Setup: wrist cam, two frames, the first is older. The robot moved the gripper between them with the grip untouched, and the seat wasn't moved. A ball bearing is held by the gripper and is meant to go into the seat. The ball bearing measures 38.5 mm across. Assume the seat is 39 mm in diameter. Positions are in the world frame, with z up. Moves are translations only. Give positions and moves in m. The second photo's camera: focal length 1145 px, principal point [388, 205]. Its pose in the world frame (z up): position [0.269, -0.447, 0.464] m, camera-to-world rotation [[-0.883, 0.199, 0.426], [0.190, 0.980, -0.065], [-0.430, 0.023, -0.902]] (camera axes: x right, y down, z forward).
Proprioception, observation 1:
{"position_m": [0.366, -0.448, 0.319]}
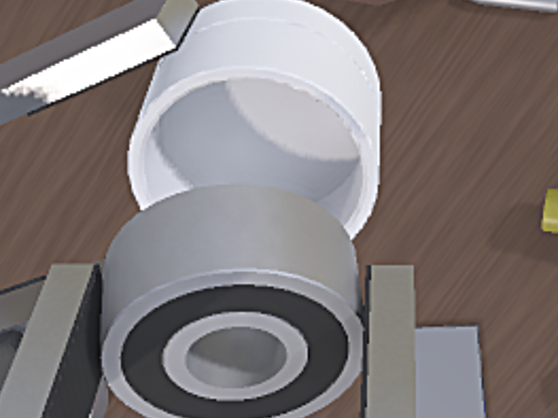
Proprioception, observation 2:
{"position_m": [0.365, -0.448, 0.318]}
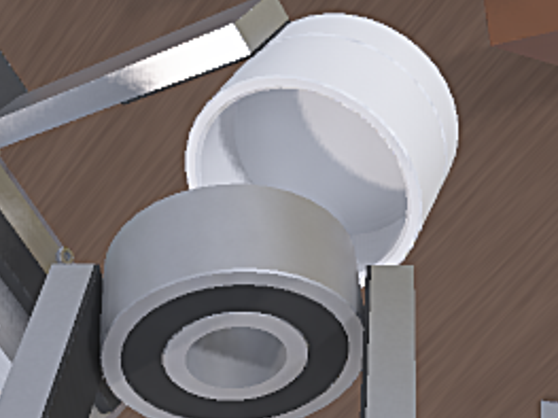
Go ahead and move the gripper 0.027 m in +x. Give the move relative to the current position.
[0.027, 0.000, 0.000]

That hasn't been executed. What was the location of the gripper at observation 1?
[0.366, -0.448, 0.319]
